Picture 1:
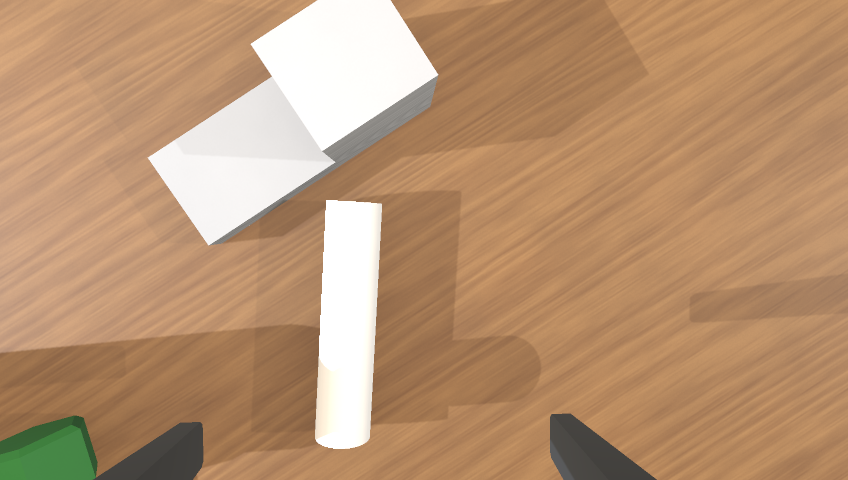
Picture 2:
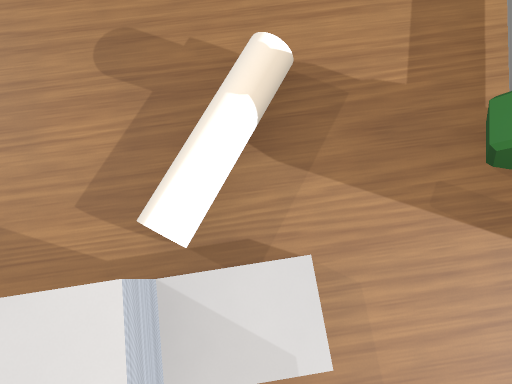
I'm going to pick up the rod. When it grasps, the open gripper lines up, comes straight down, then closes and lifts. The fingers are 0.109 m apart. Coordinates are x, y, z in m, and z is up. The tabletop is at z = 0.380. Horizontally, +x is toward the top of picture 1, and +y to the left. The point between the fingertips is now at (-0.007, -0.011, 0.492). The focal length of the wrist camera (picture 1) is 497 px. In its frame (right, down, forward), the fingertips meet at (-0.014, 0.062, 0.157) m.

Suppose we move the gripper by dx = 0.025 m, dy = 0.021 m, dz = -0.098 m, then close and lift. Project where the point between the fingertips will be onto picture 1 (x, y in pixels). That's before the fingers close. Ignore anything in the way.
(347, 304)

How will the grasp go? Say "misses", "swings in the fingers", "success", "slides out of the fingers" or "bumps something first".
success

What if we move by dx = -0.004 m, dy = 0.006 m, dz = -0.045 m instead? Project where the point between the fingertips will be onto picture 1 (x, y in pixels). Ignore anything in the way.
(369, 399)

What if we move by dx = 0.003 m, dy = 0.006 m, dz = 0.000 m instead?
(358, 428)

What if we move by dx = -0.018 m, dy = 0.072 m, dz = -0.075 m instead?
(230, 406)

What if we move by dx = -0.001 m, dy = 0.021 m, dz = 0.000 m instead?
(311, 441)

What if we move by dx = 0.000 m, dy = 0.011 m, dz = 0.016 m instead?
(337, 463)

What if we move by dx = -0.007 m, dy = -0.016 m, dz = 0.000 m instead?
(428, 457)

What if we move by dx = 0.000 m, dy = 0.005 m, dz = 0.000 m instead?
(361, 438)
